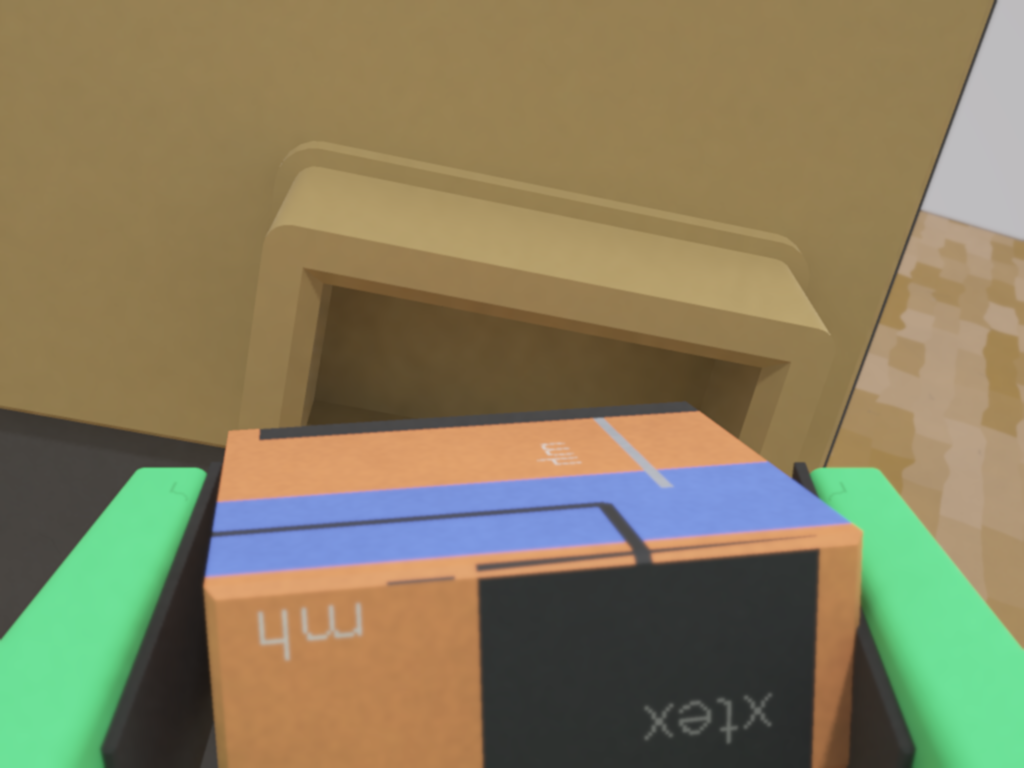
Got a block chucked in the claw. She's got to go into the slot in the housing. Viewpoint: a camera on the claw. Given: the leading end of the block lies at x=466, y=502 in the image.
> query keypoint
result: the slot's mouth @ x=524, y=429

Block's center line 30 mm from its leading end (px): x=534, y=648
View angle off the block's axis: 20°
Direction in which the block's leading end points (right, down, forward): [-0.18, -0.21, 0.96]
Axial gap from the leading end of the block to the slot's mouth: 19.2 mm
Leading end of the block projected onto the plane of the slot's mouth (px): x=469, y=403
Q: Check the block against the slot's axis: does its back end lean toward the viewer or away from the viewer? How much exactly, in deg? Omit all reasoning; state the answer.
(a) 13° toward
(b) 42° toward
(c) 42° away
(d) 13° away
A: a
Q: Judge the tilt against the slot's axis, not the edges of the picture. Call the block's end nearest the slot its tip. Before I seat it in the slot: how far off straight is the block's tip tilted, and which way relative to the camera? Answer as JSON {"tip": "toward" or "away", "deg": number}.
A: {"tip": "away", "deg": 13}
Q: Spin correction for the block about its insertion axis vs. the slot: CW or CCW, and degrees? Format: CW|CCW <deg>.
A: CW 12
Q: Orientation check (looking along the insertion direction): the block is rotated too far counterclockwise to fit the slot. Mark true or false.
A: True
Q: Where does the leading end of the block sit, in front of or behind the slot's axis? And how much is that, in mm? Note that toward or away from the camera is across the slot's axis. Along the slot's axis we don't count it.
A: In front, 3.0 mm
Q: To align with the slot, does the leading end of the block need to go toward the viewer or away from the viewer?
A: Away
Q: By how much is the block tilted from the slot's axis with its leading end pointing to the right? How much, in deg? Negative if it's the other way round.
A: -9
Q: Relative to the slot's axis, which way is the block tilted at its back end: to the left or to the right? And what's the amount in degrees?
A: Right, 9°
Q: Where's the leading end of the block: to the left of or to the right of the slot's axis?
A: Left
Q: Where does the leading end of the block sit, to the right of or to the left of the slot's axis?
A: Left
